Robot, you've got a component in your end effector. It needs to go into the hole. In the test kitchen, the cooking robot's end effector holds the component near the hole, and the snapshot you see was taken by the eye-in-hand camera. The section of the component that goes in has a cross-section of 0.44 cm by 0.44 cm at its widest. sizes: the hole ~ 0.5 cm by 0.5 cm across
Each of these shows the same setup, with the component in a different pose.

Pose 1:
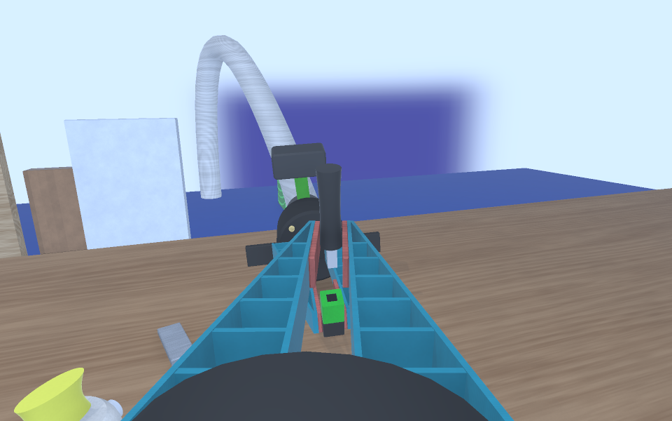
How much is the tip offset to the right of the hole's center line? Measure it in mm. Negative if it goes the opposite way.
1

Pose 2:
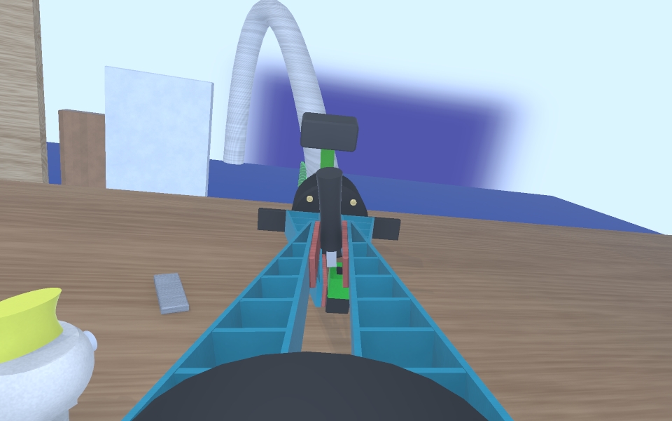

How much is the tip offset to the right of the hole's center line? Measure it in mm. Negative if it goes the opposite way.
-5

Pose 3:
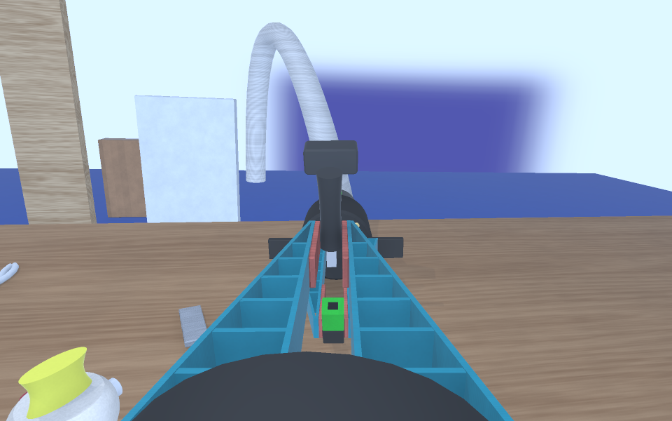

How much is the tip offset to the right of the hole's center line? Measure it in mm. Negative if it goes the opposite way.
0

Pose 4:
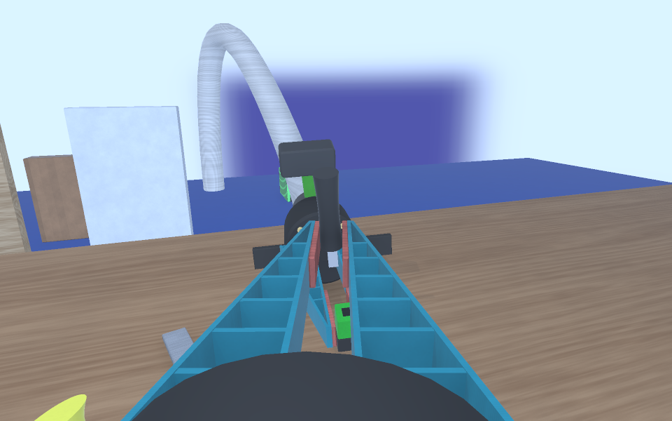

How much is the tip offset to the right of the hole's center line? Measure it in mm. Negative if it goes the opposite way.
-6

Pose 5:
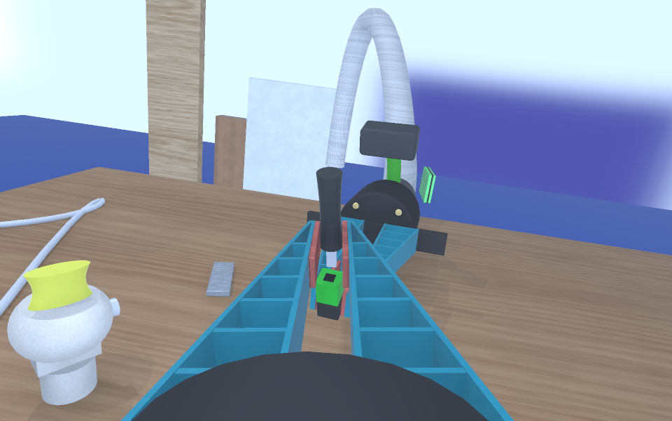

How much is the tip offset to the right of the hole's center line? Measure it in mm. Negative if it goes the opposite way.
1

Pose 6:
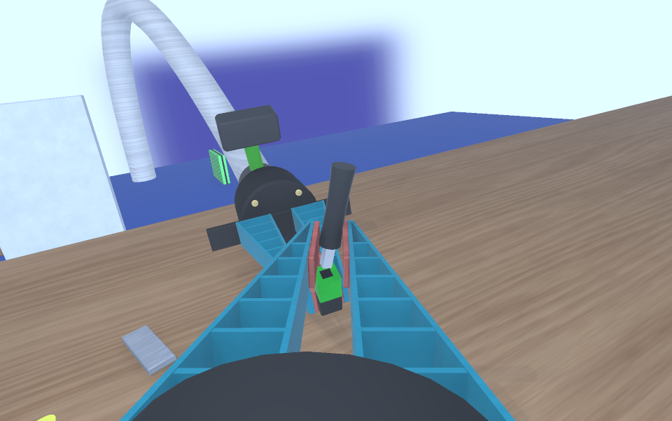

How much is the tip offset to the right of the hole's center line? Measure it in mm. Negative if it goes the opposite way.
0

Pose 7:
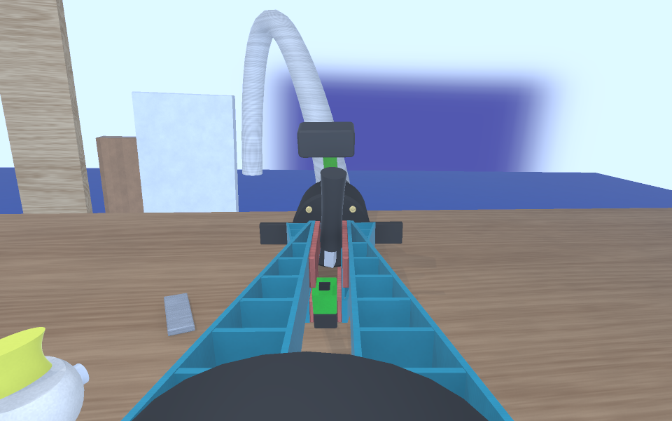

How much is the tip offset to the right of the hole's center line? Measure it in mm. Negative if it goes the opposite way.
3

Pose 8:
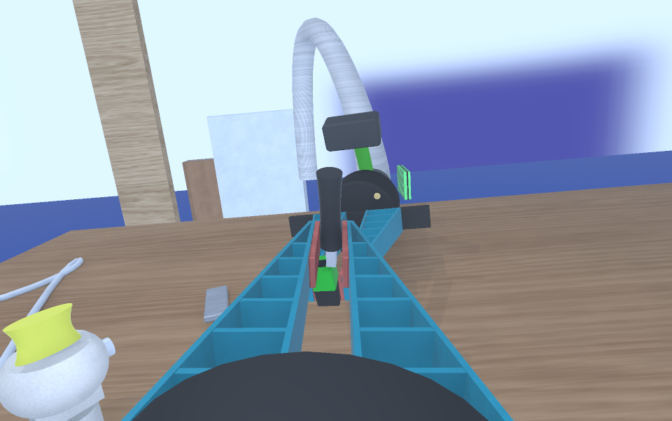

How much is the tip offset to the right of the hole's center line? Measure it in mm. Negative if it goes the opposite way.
5
